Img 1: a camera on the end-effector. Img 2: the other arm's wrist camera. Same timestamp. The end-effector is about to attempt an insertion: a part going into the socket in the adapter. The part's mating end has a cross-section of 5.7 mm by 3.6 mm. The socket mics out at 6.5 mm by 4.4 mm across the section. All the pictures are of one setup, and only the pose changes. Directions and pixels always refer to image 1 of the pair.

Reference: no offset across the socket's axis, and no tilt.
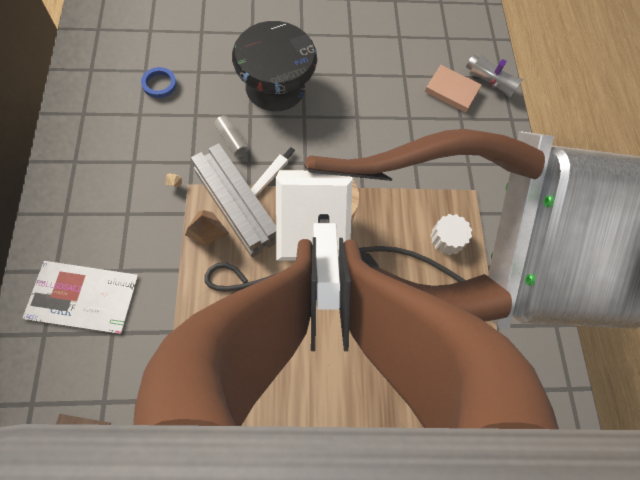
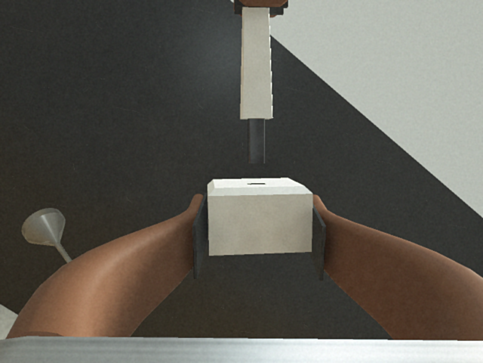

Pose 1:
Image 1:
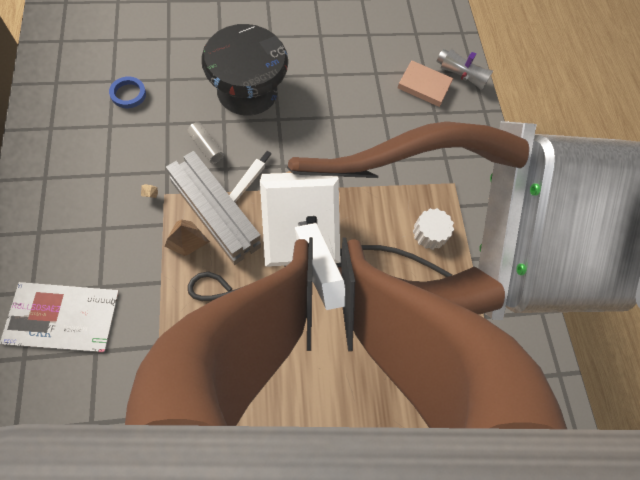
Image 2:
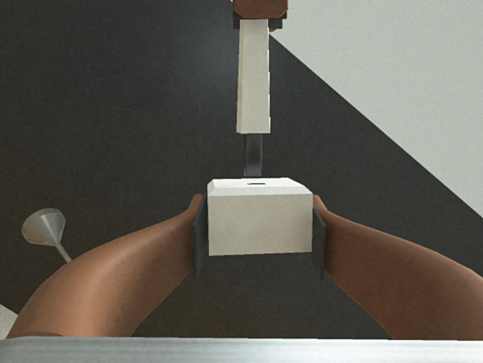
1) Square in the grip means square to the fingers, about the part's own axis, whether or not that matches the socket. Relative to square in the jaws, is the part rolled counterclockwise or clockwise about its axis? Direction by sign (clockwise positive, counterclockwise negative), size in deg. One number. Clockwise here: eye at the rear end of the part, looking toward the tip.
-10
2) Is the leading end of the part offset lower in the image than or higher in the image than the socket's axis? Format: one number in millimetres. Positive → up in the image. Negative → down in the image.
-1.0
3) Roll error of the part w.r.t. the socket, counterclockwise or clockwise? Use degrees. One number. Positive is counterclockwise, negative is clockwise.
7
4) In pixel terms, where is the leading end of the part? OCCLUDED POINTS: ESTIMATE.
[303, 228]
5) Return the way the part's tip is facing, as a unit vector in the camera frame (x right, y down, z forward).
[-0.14, -0.25, 0.96]
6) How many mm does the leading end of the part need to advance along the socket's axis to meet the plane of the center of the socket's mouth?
2.6 mm

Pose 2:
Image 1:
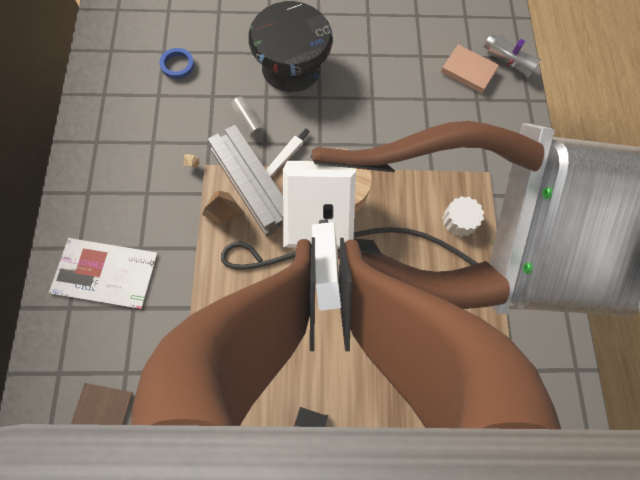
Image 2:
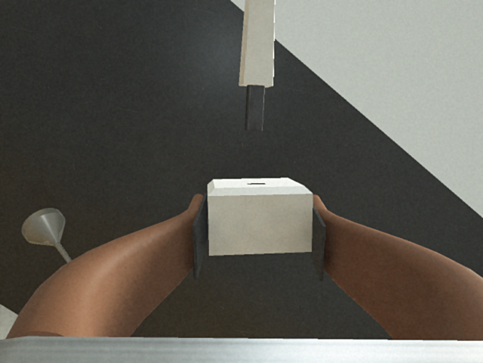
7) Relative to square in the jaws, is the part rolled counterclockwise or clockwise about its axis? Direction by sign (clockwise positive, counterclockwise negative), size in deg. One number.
-8
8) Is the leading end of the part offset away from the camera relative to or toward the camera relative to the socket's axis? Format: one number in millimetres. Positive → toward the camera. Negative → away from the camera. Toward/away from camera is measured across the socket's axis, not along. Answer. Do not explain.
-0.8
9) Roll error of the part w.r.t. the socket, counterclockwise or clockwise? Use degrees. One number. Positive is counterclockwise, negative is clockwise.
8
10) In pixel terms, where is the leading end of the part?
[324, 226]
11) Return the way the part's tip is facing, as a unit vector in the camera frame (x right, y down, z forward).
[-0.01, -0.26, 0.97]
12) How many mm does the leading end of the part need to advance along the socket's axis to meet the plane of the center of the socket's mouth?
18.2 mm

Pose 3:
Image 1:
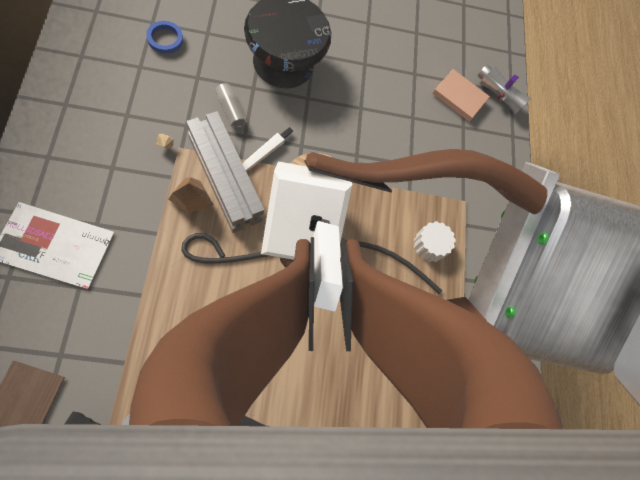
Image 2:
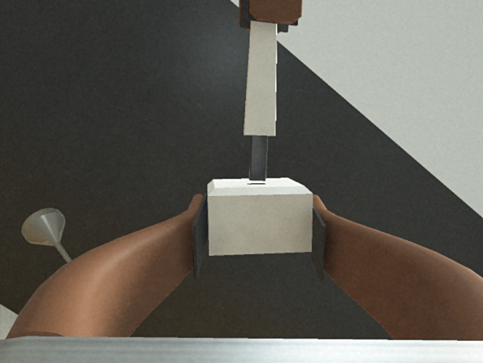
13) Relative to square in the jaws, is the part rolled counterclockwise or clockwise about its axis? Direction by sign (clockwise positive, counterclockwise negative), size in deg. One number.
14
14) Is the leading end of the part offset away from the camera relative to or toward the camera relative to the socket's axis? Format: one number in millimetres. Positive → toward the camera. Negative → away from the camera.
-0.7
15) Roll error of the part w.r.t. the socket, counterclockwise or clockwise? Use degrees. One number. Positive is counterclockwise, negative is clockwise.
-5
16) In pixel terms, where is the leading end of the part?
[324, 226]
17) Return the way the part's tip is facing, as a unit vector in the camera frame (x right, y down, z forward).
[-0.01, -0.26, 0.97]
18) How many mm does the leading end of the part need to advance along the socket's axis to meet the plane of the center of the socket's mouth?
1.5 mm

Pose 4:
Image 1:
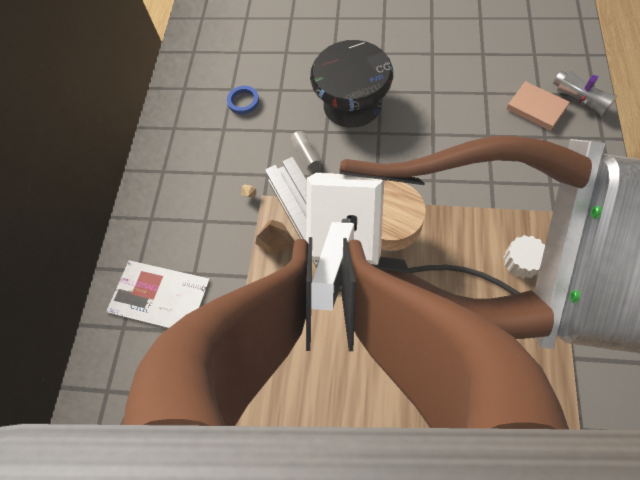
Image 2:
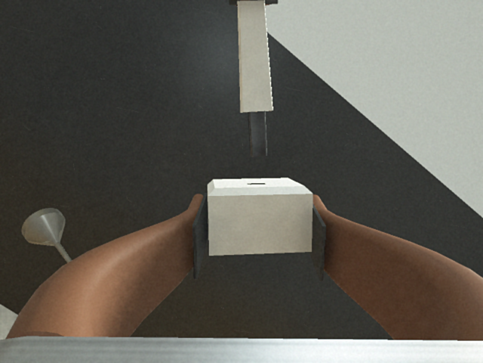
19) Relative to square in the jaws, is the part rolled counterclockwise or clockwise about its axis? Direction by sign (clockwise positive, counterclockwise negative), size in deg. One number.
0
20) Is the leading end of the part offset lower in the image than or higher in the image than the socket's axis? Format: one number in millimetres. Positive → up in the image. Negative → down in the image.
0.9
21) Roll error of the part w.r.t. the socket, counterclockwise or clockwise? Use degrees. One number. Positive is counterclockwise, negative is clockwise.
0
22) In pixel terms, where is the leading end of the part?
[346, 225]
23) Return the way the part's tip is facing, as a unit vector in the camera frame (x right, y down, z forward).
[0.14, -0.27, 0.95]
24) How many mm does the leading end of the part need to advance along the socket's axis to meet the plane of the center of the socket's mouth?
9.5 mm

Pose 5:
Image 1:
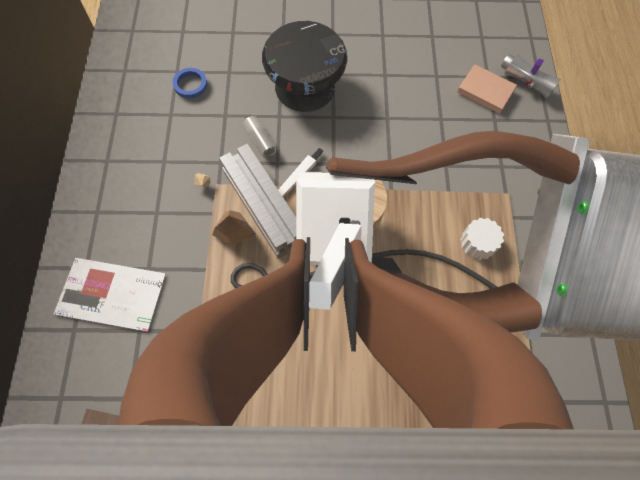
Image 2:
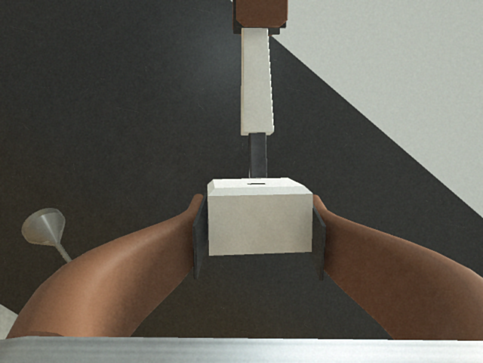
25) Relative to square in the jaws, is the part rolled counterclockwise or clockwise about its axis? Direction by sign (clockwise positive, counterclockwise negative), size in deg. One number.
0
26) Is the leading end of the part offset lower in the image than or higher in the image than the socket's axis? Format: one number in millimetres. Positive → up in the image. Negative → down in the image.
0.0
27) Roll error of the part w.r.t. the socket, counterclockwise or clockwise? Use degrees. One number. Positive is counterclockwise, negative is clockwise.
0
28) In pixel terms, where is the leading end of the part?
[355, 227]
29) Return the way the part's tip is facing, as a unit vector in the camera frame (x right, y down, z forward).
[0.20, -0.25, 0.95]
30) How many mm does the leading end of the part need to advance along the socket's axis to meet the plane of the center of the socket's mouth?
2.3 mm
